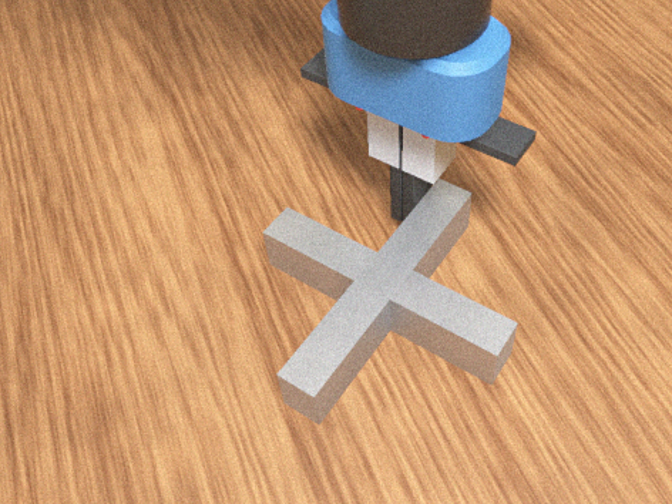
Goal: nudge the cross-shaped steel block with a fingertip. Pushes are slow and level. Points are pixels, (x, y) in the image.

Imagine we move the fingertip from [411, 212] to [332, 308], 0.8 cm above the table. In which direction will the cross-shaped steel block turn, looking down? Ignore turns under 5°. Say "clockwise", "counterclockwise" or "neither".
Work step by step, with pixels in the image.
In the image, it goes mostly down.
The center of mass is at [384, 291]. Projected to the push's height, it's at [384, 297].
The push's line passes left of the center of mass.
Pushing down, left of the center of mass, turns it counterclockwise.
Answer: counterclockwise
